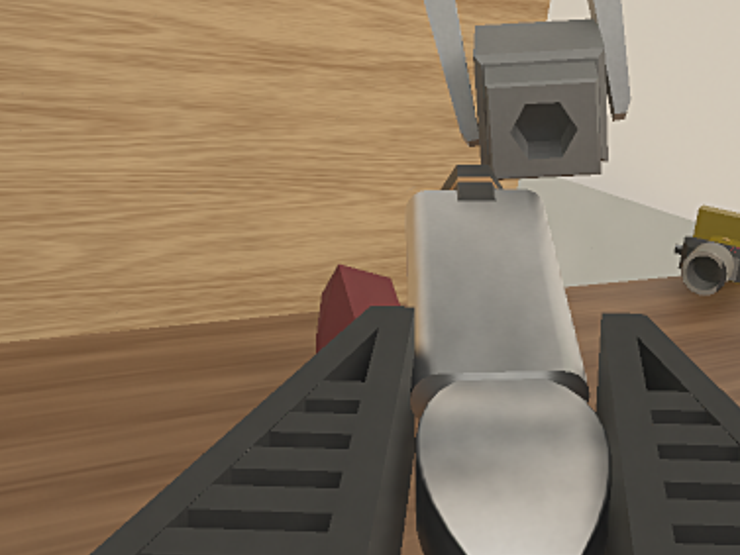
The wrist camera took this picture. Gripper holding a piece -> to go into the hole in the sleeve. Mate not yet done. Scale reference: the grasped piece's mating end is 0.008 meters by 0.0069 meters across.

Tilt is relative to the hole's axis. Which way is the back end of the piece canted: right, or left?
It's canted right.
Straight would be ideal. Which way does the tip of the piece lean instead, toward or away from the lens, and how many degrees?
Toward the lens, 3°
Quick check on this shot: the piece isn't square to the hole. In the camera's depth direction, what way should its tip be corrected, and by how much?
Away from the camera, 3°
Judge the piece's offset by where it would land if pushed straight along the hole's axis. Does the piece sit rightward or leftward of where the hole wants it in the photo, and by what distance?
Leftward, 9 mm
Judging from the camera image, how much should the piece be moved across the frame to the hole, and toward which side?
9 mm toward the right
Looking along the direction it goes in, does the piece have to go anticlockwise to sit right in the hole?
Yes
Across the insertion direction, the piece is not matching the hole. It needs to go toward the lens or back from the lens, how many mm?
Toward the lens, 5 mm.
